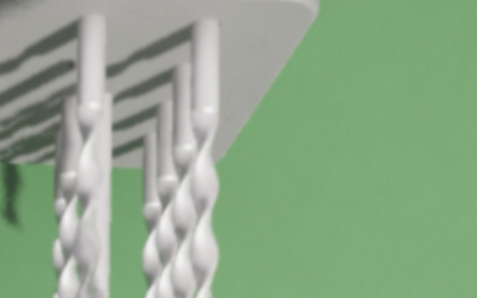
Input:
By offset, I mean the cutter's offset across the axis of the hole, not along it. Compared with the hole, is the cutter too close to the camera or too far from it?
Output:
Too close

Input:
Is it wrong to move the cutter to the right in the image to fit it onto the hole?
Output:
Yes

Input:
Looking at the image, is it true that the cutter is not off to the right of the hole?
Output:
No
